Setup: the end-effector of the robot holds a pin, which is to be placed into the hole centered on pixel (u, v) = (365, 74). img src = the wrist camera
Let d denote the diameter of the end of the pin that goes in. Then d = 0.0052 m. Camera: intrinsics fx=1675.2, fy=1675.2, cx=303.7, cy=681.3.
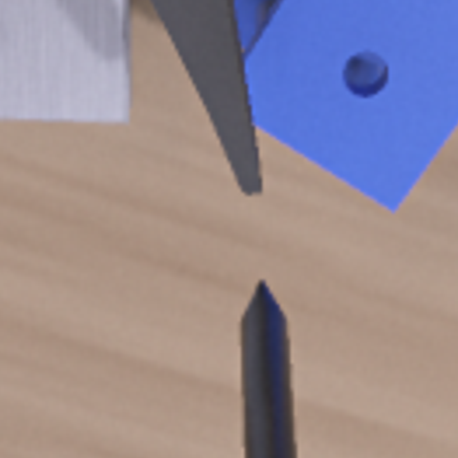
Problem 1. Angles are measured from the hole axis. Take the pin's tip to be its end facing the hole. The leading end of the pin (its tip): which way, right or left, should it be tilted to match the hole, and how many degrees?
Left, 1.8°
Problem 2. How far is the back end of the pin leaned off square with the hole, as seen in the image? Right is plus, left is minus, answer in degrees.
-1.8°
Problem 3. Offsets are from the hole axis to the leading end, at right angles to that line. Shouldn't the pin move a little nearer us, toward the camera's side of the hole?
Yes
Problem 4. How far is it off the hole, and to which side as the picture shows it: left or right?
15.6 mm to the left
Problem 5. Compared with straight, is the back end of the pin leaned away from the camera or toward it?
Away from the camera
